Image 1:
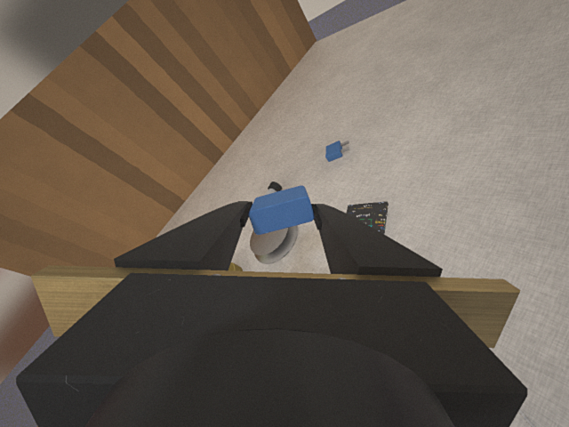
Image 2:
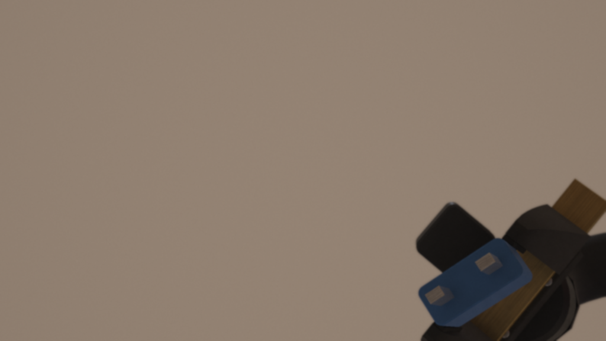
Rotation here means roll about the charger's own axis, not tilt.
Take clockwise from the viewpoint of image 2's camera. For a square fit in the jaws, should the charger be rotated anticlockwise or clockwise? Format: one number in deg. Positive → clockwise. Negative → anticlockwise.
-18
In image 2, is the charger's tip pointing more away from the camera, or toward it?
toward
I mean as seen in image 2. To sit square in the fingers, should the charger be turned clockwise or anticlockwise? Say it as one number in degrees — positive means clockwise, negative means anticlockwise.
-18
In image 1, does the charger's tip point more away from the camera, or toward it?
away
